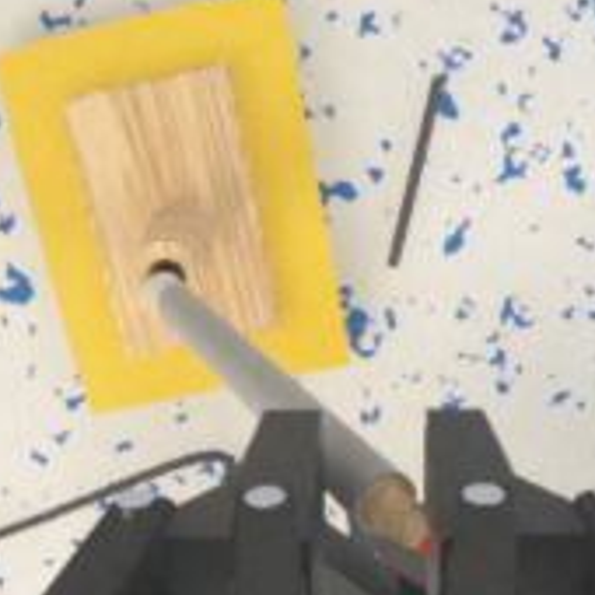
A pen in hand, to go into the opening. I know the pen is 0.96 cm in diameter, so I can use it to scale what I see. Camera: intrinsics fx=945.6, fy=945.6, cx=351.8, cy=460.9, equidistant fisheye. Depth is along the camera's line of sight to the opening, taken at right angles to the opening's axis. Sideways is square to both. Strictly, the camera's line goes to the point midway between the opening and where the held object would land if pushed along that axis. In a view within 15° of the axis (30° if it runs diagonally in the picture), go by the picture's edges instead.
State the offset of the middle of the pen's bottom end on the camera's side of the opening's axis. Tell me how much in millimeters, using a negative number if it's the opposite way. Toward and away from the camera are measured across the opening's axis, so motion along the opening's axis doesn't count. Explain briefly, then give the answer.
Leading end at (161, 290), opening at (165, 279)
Gap along the axis ≈ 8.2 mm
Pushed straight in, it lands at (165, 280)
Its miss has a component of 0.8 px farther from the camera
Scale that way ≈ 3.77 px/mm
Offset = 0.8 / 3.77 = 0.2 mm
=> -0.2
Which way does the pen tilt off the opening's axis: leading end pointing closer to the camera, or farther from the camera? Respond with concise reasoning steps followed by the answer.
Leading end at (161, 290)
50 mm back along its center line: (227, 353)
If it were straight, that would be at (133, 369)
The difference has a component of 39.6 px closer to the camera
At about 4.72 px/mm, that's 39.6 / 4.72 = 8.4 mm
Its back end leans asin(8.4 / 50) = 10° that way, so its leading end points farther from the camera
=> Farther
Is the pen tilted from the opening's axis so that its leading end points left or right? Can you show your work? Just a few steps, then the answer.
Leading end at (161, 290)
50 mm back along its center line: (227, 353)
If it were straight, that would be at (133, 369)
The difference has a component of 83.6 px right
At about 5.07 px/mm, that's 83.6 / 5.07 = 16.5 mm
Its back end leans asin(16.5 / 50) = 19° that way, so its leading end points left
=> Left
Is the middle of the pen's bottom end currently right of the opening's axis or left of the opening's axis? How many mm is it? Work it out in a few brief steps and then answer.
Leading end at (161, 290), opening at (165, 279)
Gap along the axis ≈ 8.2 mm
Pushed straight in, it lands at (165, 280)
Its miss has a component of 0.5 px right
Scale that way ≈ 3.94 px/mm
Offset = 0.5 / 3.94 = 0.1 mm
=> Right, 0.1 mm
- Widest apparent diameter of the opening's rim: 40 px
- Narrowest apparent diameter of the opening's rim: 38 px
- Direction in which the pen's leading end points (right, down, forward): [-0.44, -0.41, 0.80]
